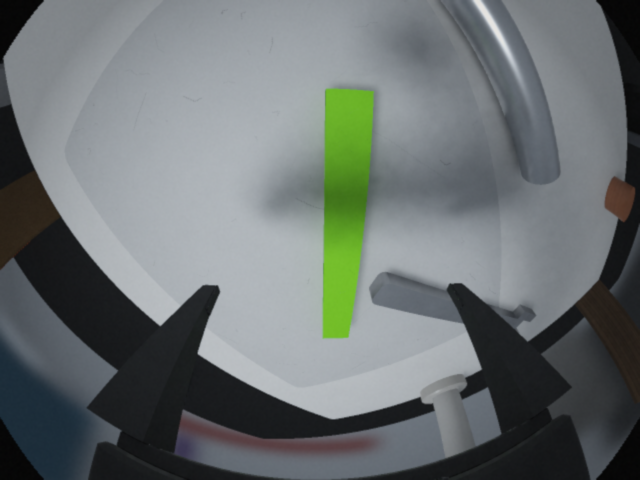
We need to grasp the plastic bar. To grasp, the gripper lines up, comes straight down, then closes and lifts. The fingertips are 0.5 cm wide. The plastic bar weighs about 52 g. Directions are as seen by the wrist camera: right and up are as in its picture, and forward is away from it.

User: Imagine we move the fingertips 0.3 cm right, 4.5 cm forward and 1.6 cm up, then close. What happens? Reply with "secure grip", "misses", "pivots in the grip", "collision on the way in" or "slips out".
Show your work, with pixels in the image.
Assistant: Open fingertips: (251, 250) and (417, 250)
Their height above the table: 1.0 cm
Way in: clear.
The fingers overlap it by 0.4 cm from their tips.
Width at the pads: 2.2 cm
Once gripped, the pads press on it head-on.
Weight: about 52 g
Center of mass: (341, 246), 0.1 cm horizontally from the middle of where it's gripped
The pads can hold that.
Answer: secure grip

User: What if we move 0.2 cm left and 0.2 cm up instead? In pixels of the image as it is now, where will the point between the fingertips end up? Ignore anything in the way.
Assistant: (333, 287)

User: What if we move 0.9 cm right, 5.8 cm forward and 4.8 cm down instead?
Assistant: (343, 336)
